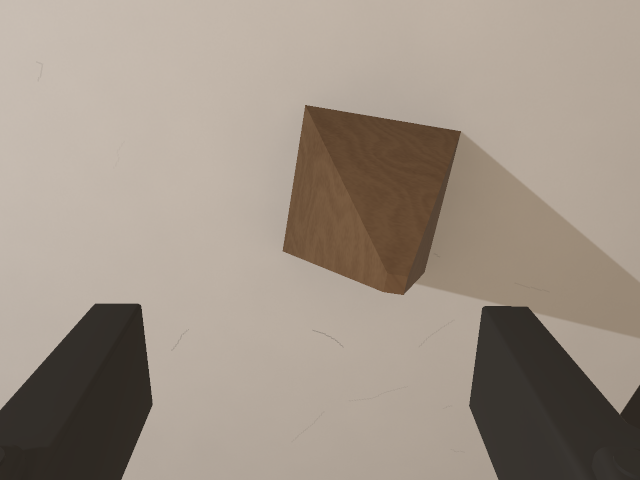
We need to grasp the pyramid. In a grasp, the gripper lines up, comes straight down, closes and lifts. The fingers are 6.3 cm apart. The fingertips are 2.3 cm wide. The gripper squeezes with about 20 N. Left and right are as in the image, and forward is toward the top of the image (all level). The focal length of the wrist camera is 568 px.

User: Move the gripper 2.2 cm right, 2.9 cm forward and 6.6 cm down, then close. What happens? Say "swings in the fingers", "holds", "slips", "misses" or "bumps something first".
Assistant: misses

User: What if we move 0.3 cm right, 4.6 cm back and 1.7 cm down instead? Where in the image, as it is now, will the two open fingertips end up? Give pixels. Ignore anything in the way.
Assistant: (197, 476) and (450, 477)

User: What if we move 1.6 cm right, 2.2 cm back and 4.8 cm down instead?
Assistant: (259, 329) and (480, 330)
